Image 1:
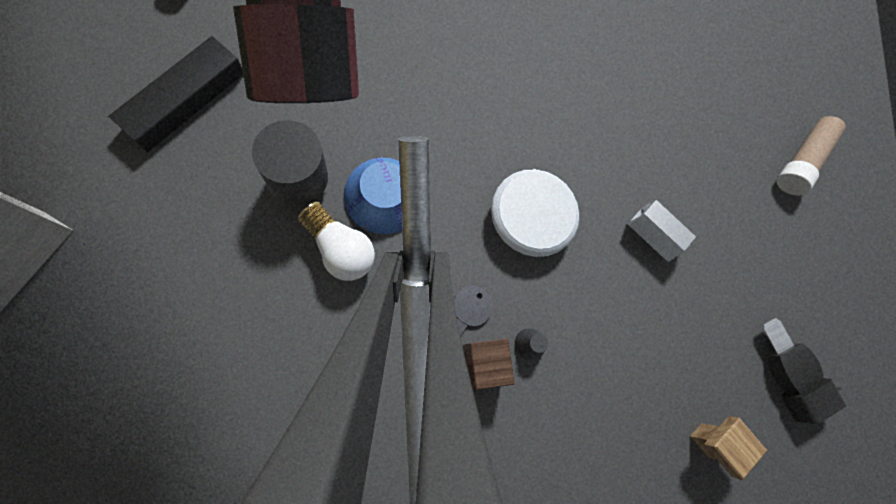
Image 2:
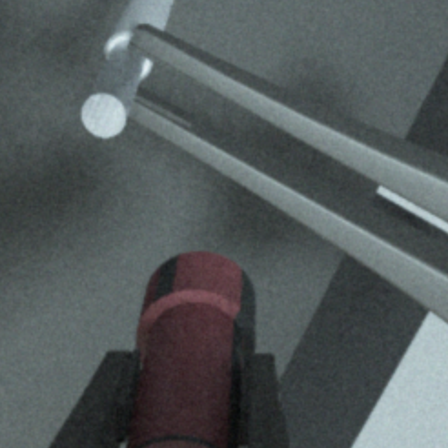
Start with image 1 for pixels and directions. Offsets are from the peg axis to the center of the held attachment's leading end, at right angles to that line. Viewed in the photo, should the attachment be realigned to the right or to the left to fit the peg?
Right

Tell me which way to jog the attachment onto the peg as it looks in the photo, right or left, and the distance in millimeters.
Right, 19.9 millimeters

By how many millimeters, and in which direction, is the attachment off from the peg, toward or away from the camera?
22.7 mm toward the camera

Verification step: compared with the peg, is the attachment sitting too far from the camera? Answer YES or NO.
NO

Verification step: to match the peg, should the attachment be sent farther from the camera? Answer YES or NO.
YES
